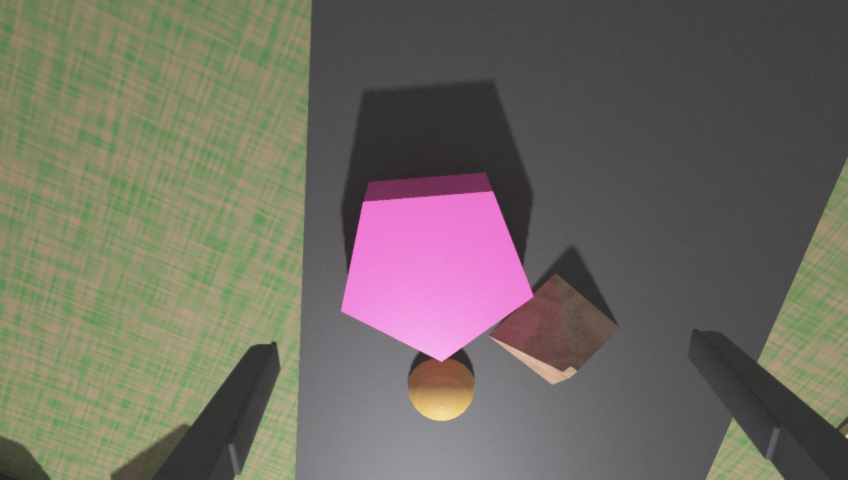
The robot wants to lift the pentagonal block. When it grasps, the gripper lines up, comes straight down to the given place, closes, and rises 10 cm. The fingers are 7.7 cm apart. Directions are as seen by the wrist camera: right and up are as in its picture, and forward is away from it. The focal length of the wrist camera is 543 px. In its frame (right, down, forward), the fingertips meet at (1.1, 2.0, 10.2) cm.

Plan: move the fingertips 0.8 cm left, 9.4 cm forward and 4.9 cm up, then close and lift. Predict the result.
The fingers miss it, and close on air.

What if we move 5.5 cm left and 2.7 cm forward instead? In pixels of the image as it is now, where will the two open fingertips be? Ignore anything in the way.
(79, 330) and (402, 321)

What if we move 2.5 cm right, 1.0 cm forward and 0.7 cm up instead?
(412, 310) and (786, 299)

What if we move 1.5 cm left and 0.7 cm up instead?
(196, 315) and (606, 302)

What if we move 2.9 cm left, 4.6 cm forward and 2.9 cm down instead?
(216, 425) and (499, 417)

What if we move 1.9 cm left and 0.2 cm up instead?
(176, 343) and (586, 331)

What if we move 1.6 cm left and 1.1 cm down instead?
(196, 414) and (606, 403)

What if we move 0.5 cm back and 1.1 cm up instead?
(271, 301) and (704, 288)
